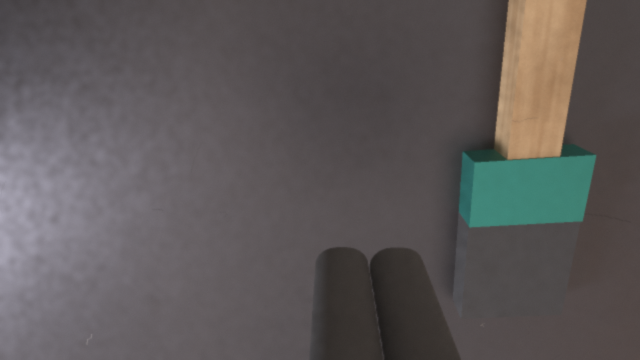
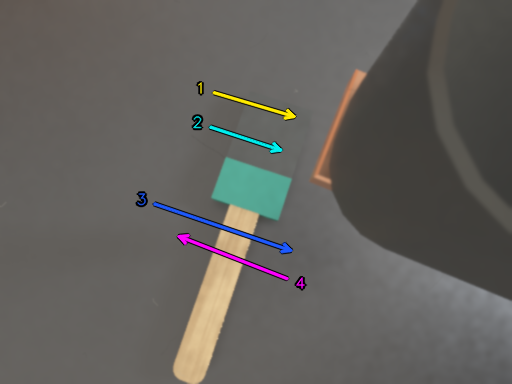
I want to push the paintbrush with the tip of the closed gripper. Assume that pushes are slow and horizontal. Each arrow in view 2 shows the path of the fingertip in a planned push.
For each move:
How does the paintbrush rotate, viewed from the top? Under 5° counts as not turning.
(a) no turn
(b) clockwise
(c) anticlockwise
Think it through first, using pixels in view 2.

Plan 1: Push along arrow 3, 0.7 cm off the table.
Center of mass: [245, 208]
Path: [154, 204] to [290, 250]
Looking along the push, its line passes 1.5 cm right of the center of mass.
Pushing on the right turns it counterclockwise.
Answer: c
